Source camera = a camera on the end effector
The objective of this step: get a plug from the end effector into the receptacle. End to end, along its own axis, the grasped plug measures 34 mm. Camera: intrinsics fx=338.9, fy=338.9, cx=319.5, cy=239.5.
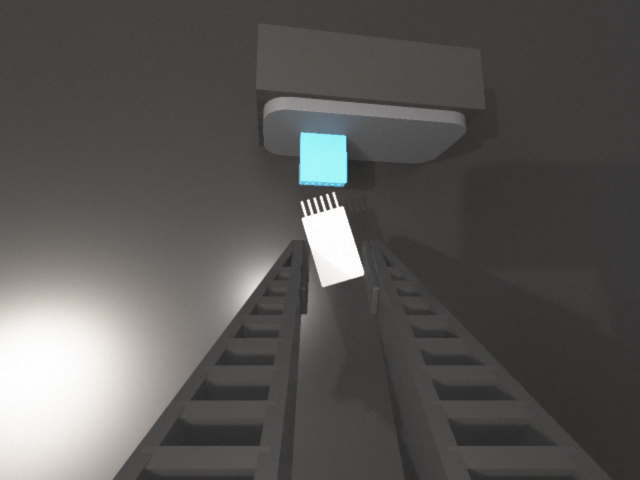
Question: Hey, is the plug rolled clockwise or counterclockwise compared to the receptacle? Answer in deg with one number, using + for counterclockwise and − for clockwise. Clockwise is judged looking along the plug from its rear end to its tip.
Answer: 9
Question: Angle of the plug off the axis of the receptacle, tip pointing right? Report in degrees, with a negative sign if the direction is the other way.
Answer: -17
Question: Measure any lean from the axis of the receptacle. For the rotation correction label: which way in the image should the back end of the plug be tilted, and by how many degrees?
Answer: Left, 17°
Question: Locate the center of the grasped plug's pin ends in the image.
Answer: (317, 197)
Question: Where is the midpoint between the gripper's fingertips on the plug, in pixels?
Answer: (335, 251)
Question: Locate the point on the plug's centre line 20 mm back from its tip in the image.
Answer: (332, 246)
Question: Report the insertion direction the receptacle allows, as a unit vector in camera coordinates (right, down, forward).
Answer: [0.00, -0.99, 0.17]
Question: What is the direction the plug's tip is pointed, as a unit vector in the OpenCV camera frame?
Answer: [-0.29, -0.95, 0.14]
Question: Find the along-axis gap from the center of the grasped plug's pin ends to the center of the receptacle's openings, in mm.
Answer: 5.5
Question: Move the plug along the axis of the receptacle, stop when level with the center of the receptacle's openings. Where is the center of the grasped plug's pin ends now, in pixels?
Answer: (317, 183)
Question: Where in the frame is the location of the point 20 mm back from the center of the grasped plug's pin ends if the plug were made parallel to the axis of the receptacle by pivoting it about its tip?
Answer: (317, 248)
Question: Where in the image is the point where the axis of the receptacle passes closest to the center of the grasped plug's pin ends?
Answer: (322, 197)
